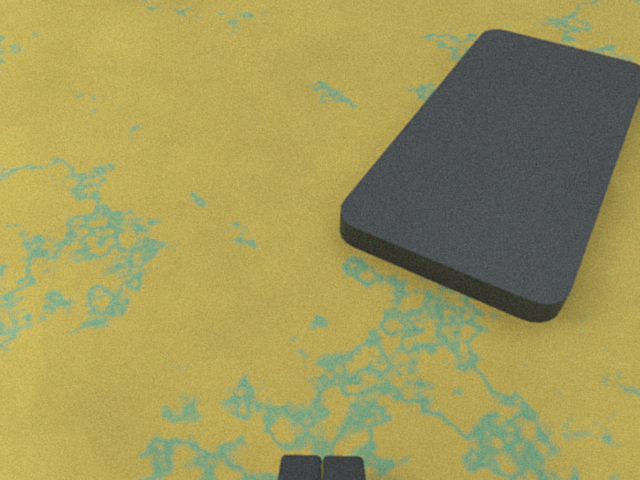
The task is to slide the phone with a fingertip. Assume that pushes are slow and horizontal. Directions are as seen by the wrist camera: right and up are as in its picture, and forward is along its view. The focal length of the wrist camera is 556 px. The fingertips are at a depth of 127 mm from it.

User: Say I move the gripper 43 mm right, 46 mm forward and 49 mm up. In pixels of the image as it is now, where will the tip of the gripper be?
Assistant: [460, 253]

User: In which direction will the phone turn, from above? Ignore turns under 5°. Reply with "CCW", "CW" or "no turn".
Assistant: no turn
